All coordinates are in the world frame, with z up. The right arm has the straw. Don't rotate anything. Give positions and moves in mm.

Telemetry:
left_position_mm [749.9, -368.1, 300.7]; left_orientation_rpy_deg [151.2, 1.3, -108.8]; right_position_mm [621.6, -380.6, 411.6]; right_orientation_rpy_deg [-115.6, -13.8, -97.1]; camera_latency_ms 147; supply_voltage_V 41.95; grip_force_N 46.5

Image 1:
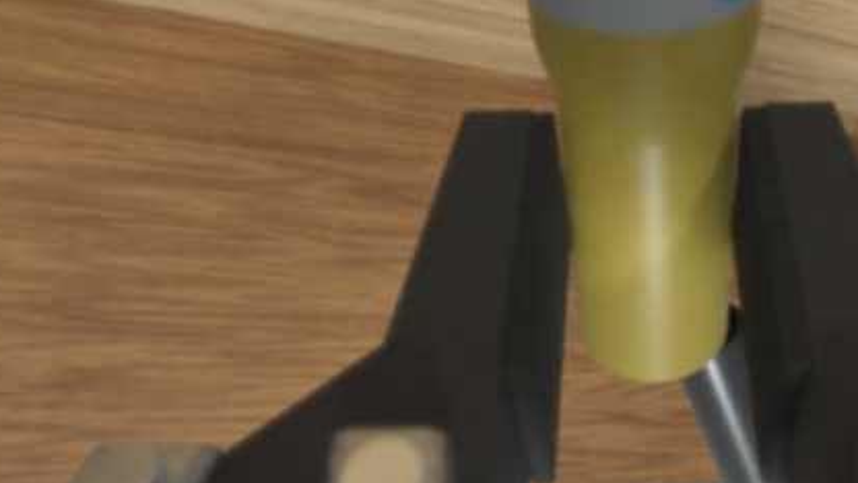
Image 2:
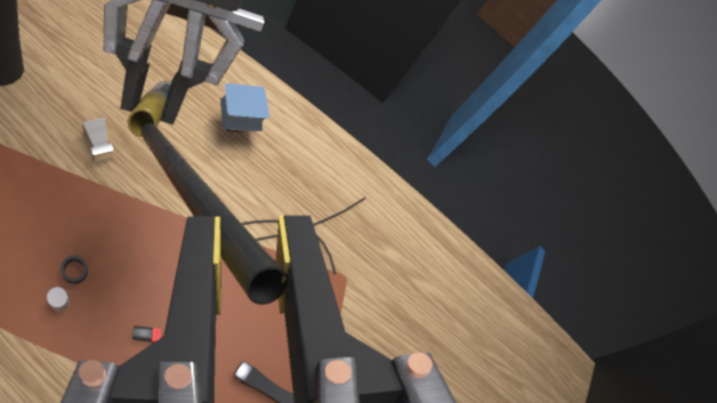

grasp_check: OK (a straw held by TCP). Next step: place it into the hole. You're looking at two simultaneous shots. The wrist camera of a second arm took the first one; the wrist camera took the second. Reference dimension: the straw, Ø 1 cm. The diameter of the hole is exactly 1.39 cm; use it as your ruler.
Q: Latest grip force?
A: 46.5 N
